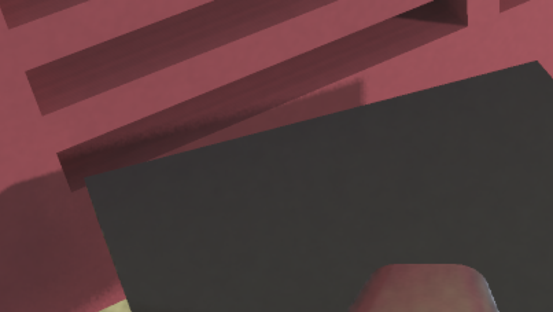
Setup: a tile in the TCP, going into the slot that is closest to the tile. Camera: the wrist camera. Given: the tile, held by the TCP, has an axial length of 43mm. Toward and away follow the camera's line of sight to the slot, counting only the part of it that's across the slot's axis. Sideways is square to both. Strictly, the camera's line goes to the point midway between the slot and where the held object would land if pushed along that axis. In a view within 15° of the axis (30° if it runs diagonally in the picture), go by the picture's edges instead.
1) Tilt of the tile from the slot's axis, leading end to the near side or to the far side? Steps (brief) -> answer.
If it were straight, the tile would be seen about 45° from end-on
It's seen about 37° from end-on
Its tail end leans 45 - 37 = 8° to the near side, so its leading end points to the far side
Answer: far side
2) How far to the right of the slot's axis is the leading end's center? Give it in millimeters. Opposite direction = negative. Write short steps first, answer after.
Leading end at (324, 133), slot at (279, 84)
Gap along the axis ≈ 7.5 mm
Pushed straight in, it lands at (278, 84)
Its miss has a component of 0.5 px left
Scale that way ≈ 12.45 px/mm
Offset = 0.5 / 12.45 = 0.0 mm
Answer: 0.0
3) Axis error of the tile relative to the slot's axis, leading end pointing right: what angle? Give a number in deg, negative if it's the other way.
8
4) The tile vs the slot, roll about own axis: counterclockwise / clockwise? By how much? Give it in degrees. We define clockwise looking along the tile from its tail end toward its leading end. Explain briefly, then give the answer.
Across its leading end, its midline runs from (89, 195) to (535, 78)
Matched to the slot, that would run from (92, 203) to (535, 70)
So it's rolled about 2° clockwise
Answer: clockwise, 2 degrees
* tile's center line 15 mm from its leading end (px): (394, 248)
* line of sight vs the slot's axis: 42 degrees
